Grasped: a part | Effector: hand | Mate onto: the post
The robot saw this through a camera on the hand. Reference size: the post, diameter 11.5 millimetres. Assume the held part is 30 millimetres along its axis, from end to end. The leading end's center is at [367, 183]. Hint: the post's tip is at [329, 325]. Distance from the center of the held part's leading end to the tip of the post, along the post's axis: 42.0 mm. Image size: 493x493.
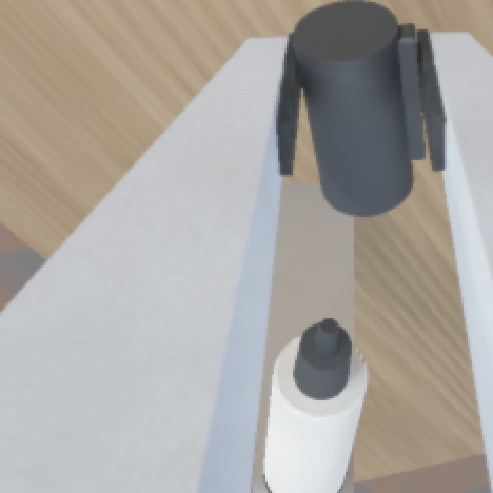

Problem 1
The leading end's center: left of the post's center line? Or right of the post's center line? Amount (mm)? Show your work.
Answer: Leading end at [367, 183], post at [329, 325]
Gap along the axis ≈ 42.0 mm
Pushed straight on, it lands at [340, 326]
Its miss has a component of 11.4 px right
Scale that way ≈ 5.23 px/mm
Offset = 11.4 / 5.23 = 2.2 mm
Final answer: 2.2 mm right

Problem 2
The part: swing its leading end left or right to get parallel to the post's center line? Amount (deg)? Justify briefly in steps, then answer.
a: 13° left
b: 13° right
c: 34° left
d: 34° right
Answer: Leading end at [367, 183]
30 mm back along its center line: [345, 30]
If it were straight, that would be at [394, 40]
The difference has a component of 50.0 px left
At about 7.23 px/mm, that's 50.0 / 7.23 = 6.9 mm
Its tail end leans asin(6.9 / 30) = 13° that way, so its leading end points right
Final answer: a

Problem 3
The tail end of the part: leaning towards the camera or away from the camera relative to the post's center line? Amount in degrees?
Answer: 3° away

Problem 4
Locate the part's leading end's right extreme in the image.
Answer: [413, 183]

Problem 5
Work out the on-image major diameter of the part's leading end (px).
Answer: 92

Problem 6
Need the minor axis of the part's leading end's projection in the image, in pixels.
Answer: 66

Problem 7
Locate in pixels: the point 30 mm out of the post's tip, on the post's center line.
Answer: [346, 228]
